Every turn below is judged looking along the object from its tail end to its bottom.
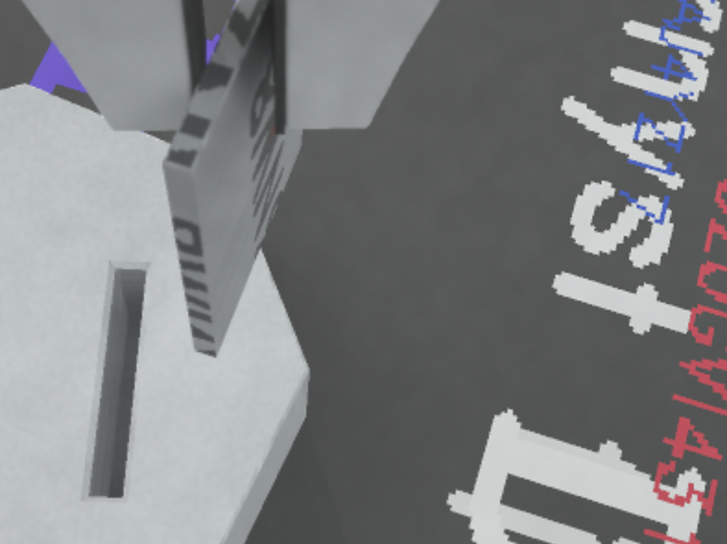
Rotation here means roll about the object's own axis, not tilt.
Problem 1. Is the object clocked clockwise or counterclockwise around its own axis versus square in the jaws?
Clockwise
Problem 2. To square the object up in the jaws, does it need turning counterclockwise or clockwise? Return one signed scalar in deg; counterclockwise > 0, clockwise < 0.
21
